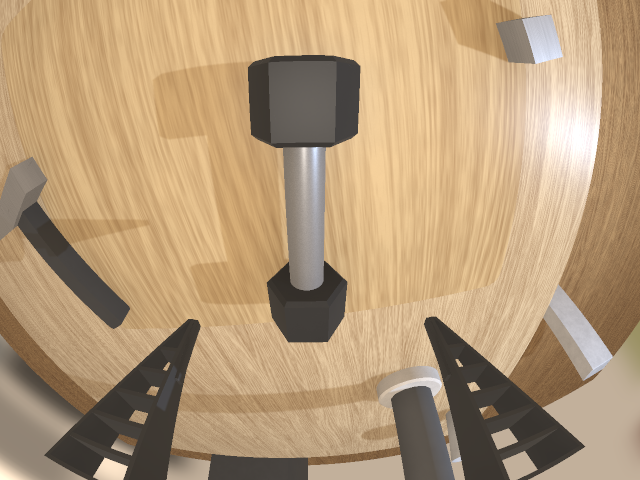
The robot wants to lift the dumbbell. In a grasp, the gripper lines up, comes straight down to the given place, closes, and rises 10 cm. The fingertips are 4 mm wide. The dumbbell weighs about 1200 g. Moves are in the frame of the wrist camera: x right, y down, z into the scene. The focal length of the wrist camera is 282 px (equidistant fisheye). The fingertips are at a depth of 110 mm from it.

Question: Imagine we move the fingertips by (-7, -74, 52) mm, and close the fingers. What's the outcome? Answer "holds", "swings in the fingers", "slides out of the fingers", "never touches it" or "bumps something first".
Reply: swings in the fingers
